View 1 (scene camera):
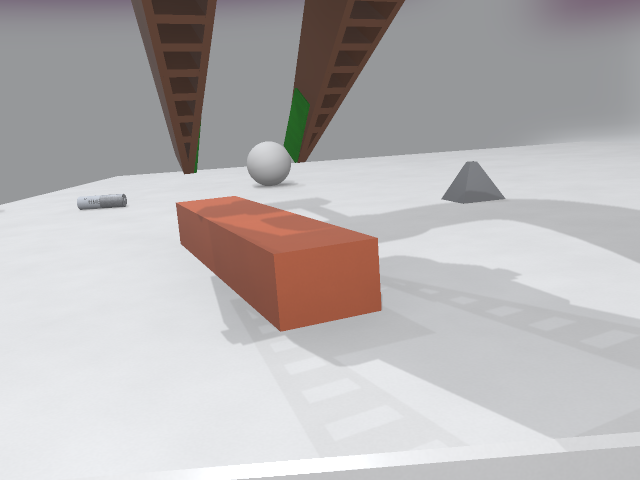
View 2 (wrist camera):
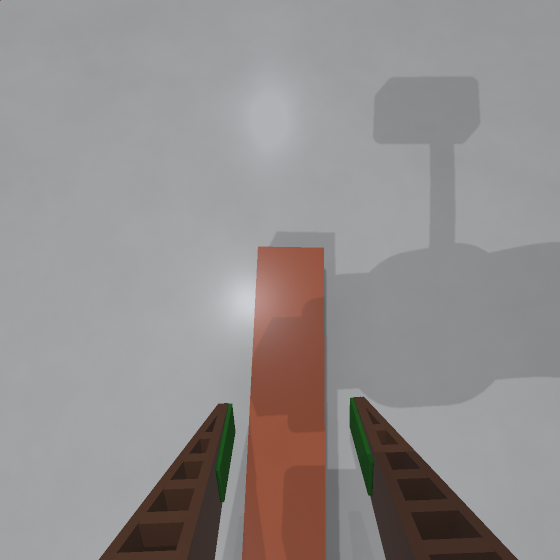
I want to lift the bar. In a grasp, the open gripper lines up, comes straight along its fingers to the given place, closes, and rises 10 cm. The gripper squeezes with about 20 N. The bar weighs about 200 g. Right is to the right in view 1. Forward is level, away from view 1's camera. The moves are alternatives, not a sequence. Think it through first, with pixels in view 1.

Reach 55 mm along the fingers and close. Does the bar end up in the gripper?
Open fingertips: (186, 244) and (273, 230)
Their height above the table: 10 mm
Way in: clear.
The fingers overlap it by 26 mm from their tips.
Width at the pads: 41 mm
Once gripped, the pads press on it about 5° from head-on.
Weight: about 200 g
Center of mass: (250, 241)
The pads can hold that.
Answer: Yes

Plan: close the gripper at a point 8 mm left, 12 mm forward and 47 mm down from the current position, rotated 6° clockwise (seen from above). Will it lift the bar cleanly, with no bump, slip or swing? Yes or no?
Open fingertips: (191, 251) and (284, 238)
Their height above the table: 9 mm
Way in: clear.
The fingers overlap it by 29 mm from their tips.
Width at the pads: 40 mm
Once gripped, the pads press on it head-on.
Weight: about 200 g
Center of mass: (250, 241)
The pads can hold that.
Answer: Yes

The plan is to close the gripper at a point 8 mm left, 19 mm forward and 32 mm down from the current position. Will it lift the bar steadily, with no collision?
Open fingertips: (192, 223) and (281, 211)
Their height above the table: 23 mm
Way in: clear.
The fingers overlap it by 11 mm from their tips.
Width at the pads: 40 mm
Once gripped, the pads press on it about 5° from head-on.
Weight: about 200 g
Center of mass: (250, 241)
The pads can hold that.
Answer: Yes
